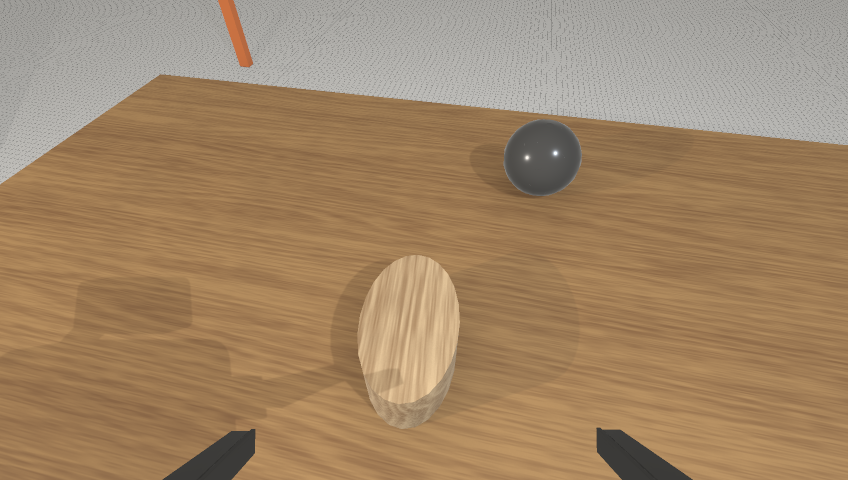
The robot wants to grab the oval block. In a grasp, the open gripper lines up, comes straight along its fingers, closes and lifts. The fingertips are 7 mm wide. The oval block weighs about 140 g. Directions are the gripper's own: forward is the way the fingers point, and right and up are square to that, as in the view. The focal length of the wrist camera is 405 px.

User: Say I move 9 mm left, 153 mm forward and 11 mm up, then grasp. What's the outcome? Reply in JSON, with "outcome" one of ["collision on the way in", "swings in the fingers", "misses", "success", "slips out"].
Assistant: {"outcome": "success"}
